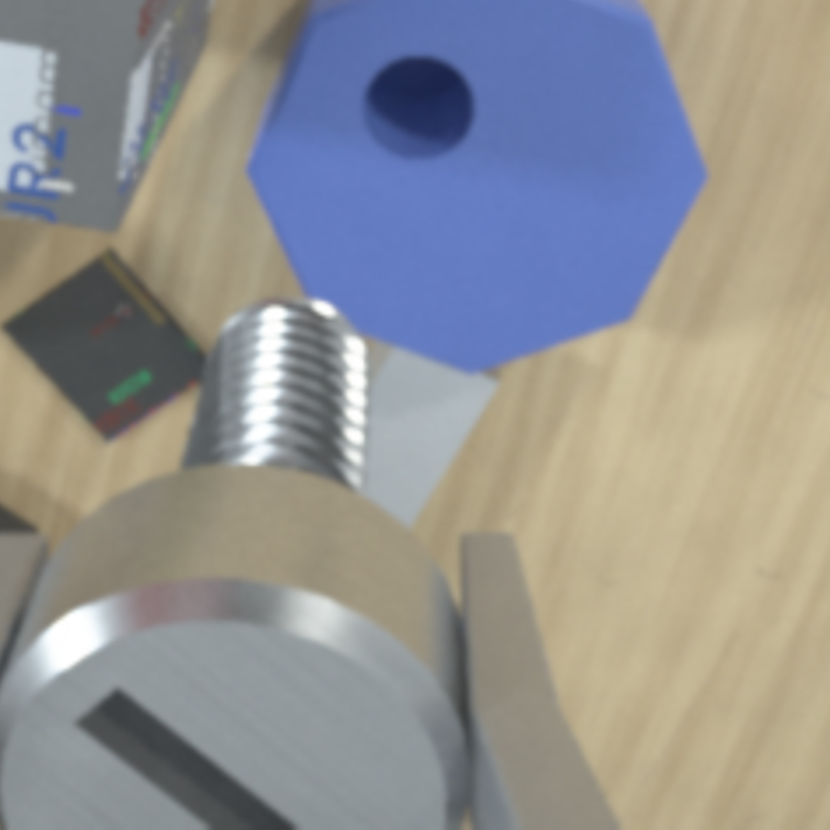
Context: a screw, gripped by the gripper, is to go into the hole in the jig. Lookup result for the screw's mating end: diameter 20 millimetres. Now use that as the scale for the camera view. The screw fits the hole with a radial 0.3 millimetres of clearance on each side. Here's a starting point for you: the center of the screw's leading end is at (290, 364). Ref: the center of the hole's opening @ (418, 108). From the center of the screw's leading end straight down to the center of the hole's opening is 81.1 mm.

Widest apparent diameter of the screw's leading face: 149 px
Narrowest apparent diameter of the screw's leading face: 130 px
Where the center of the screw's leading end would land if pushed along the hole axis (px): (329, 114)
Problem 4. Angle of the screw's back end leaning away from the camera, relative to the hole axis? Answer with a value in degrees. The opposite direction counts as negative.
0
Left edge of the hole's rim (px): (362, 104)
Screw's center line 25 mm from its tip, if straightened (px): (269, 502)
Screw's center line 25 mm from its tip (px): (269, 502)
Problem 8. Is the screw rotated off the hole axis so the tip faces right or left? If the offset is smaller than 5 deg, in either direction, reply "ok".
ok
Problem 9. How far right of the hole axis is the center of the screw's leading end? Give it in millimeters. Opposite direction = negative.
-16.3
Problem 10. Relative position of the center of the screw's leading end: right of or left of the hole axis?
Left
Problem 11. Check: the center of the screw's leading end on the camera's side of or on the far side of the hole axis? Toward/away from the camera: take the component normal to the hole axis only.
Far side
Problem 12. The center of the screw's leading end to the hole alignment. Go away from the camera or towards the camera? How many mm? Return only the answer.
Towards, 2.3 mm
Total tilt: 0 deg
